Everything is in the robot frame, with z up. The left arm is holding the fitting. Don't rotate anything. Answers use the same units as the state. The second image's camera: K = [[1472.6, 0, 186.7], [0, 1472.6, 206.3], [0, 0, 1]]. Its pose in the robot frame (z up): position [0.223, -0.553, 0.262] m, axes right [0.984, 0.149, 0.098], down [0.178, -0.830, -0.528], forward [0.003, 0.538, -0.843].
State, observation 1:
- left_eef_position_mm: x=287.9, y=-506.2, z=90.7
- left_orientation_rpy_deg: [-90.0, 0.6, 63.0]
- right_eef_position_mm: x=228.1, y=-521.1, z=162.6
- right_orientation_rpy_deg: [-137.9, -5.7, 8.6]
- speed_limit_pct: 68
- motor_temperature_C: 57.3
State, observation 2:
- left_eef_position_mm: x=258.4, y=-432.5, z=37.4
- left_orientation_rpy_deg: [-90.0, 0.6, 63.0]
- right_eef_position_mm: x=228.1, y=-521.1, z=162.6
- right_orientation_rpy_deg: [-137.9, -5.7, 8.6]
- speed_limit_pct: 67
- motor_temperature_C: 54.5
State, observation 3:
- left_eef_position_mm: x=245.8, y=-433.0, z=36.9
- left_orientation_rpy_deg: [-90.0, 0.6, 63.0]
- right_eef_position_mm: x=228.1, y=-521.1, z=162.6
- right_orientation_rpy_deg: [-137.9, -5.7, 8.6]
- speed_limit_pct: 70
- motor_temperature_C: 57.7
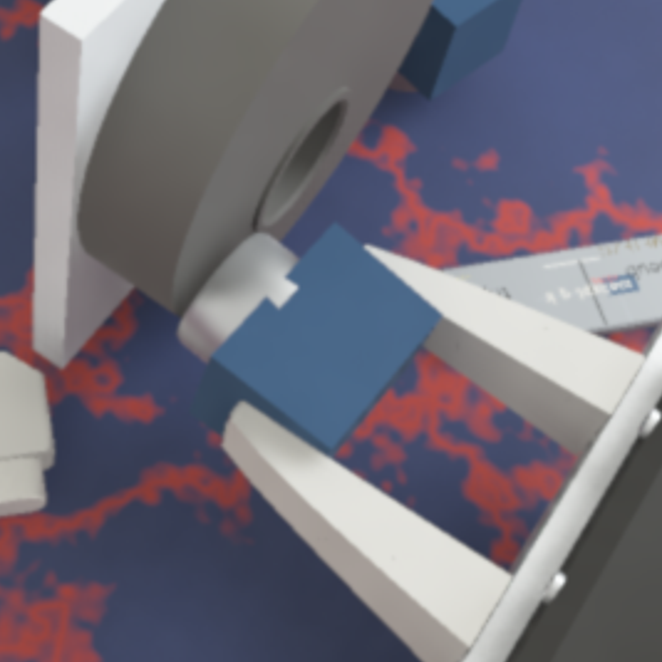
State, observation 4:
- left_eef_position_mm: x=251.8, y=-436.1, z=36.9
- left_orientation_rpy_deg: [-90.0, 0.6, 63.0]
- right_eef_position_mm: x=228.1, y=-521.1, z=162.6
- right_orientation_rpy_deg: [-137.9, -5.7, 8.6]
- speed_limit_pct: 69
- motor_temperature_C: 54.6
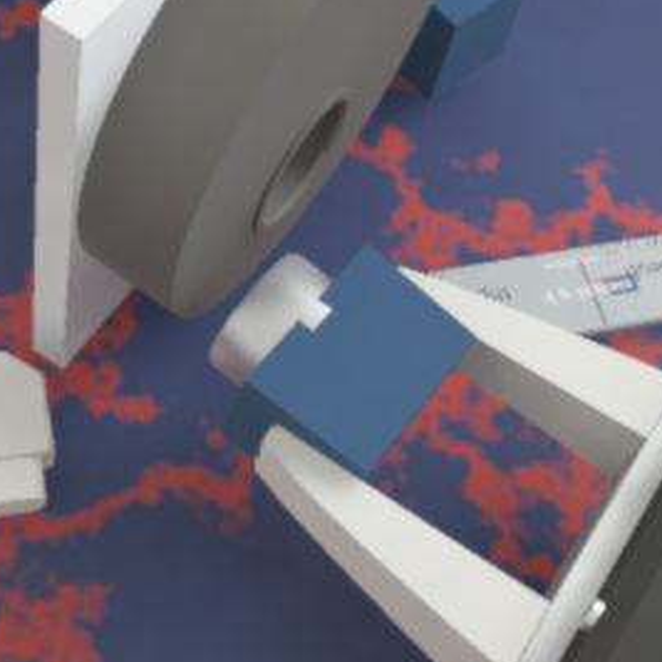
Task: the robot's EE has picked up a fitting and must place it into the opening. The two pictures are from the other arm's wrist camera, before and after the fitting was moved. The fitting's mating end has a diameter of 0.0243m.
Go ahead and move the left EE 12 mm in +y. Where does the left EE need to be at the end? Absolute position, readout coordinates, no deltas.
x=251.8, y=-424.1, z=36.9
